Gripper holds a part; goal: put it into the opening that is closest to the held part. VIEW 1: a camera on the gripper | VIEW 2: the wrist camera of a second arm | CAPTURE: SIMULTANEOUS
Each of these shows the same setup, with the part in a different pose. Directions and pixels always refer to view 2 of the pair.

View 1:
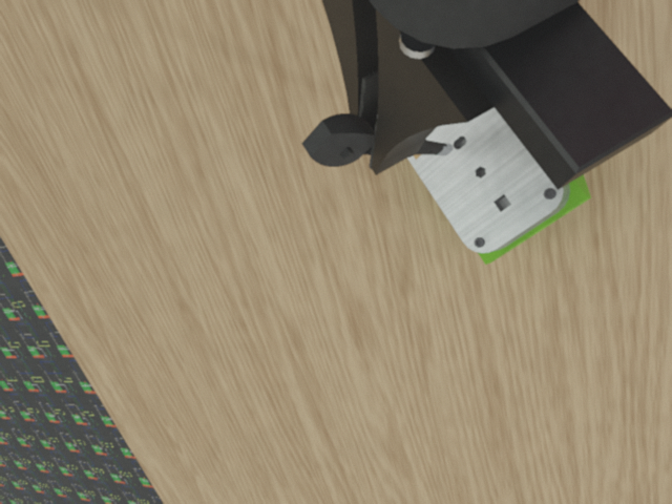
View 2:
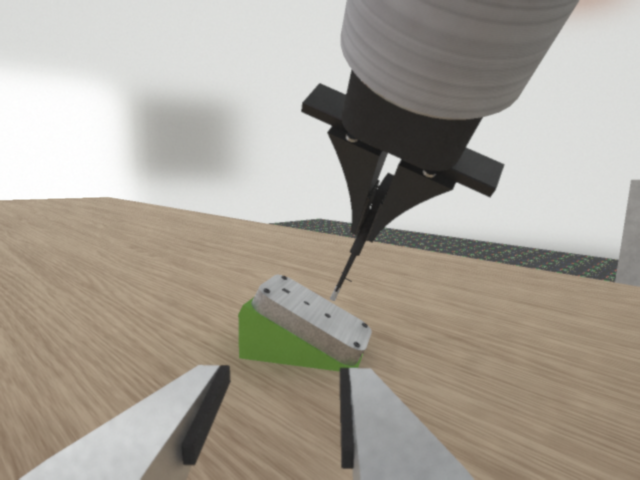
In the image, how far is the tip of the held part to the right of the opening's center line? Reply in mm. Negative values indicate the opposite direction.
-2

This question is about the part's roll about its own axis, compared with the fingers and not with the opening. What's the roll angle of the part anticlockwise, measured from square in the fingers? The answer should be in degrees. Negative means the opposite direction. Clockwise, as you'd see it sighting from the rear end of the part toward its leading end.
0

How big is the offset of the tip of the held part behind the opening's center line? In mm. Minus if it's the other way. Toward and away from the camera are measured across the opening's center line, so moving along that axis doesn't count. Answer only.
+3

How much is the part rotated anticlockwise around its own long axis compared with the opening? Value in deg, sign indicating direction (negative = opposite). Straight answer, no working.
0

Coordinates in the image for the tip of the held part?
(332, 299)

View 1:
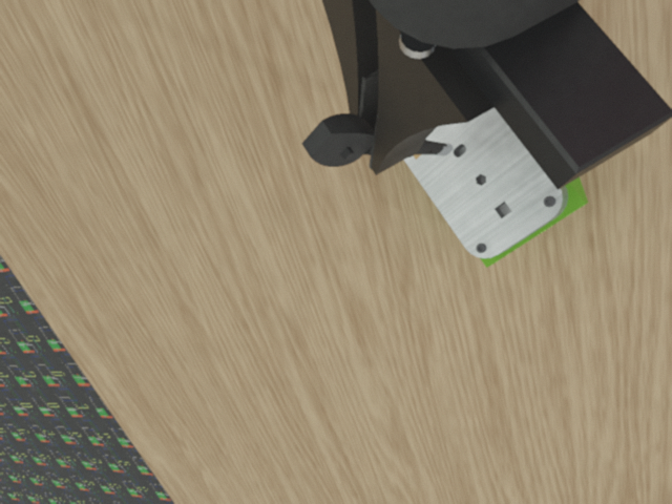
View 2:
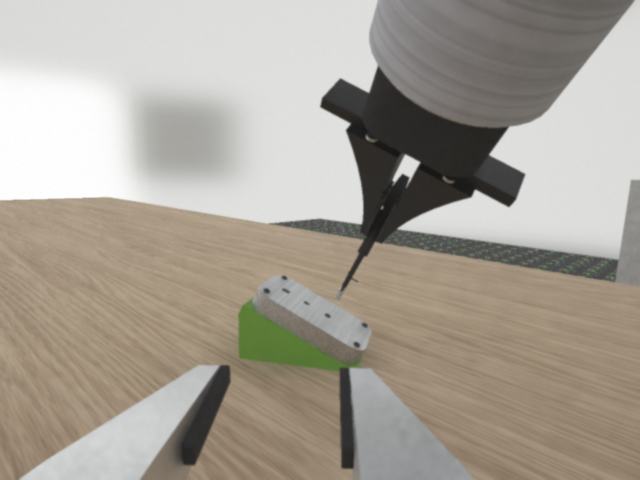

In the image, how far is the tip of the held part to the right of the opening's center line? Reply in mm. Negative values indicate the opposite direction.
0

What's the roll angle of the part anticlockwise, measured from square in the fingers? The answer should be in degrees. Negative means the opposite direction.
0

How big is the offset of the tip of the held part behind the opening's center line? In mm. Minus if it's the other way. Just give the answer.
0

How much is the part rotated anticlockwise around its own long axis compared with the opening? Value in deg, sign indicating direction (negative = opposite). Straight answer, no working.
0

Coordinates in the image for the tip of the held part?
(337, 298)

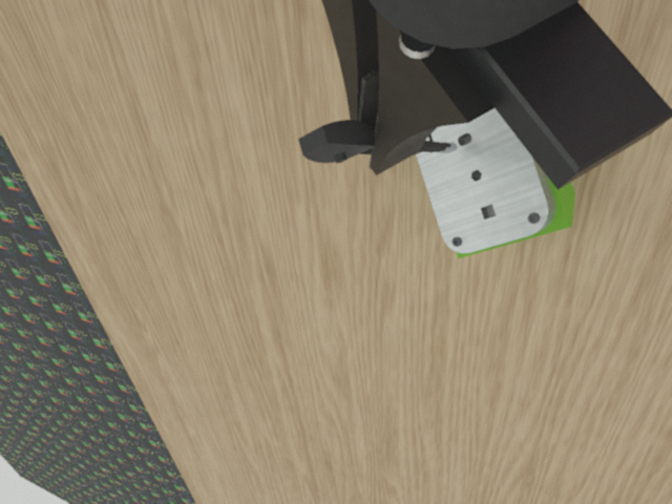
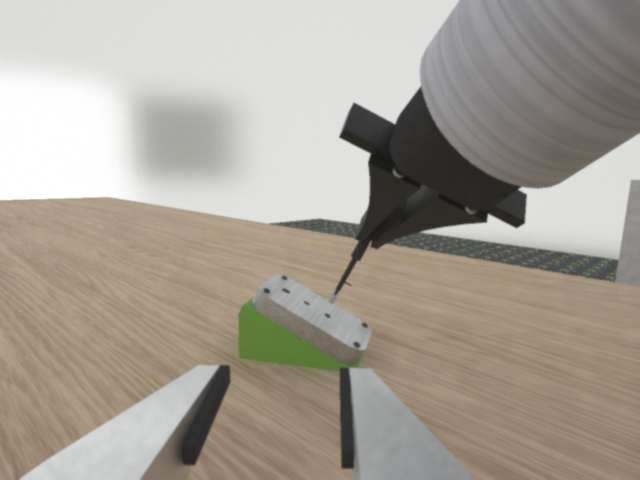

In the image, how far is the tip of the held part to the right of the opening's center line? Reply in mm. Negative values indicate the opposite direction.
-2

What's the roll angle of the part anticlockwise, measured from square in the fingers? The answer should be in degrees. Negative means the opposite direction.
-20

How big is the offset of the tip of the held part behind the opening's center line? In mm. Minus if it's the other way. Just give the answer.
+3

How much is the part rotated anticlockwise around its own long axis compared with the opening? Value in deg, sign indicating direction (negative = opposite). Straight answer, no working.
-2

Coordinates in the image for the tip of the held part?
(331, 301)

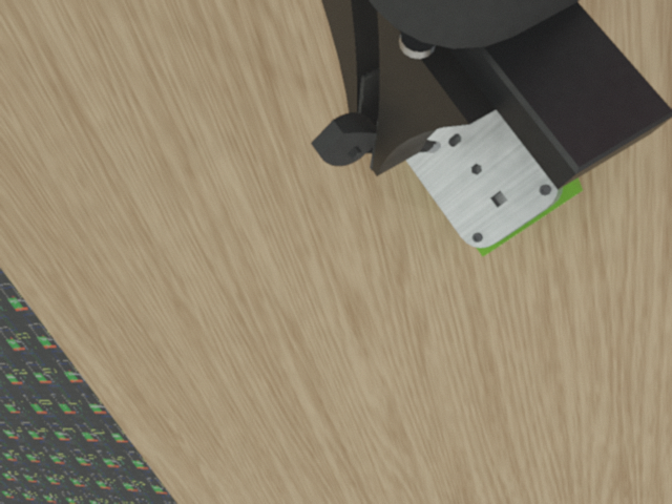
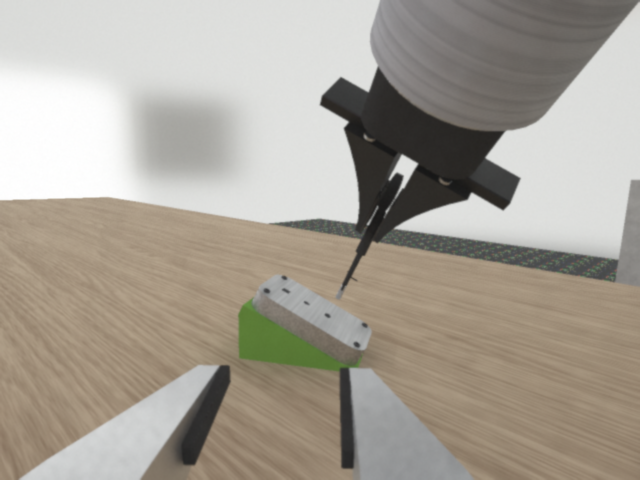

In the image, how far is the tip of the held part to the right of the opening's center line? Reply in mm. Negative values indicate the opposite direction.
0

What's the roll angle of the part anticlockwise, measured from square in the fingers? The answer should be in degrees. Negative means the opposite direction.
0

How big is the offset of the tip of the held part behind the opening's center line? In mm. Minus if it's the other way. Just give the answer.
+4

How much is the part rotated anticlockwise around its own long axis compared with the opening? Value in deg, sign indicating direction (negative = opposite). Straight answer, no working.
0

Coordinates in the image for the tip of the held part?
(338, 297)
